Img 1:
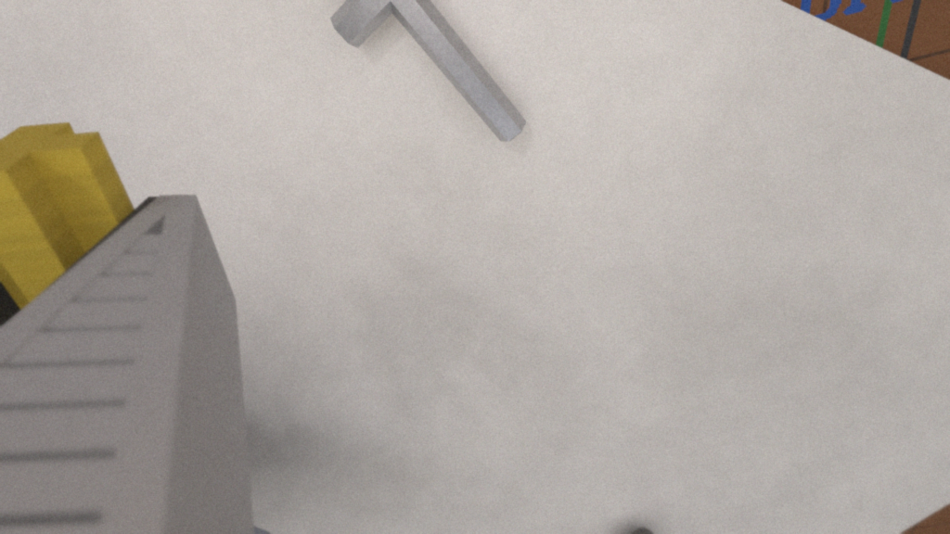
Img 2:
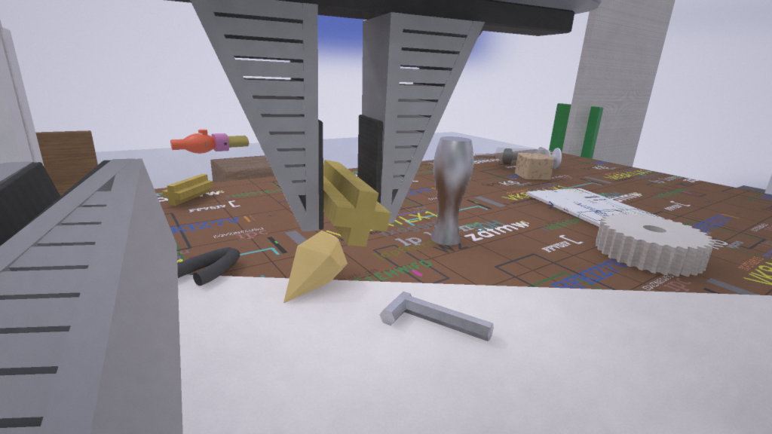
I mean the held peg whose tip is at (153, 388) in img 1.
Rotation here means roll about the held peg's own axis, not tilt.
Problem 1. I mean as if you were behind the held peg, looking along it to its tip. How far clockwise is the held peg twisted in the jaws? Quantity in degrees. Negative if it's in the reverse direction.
-12

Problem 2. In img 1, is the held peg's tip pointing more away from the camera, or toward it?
away

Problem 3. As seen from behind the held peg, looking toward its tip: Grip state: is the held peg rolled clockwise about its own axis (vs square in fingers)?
no

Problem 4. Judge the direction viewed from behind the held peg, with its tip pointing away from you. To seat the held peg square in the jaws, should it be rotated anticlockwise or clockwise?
clockwise
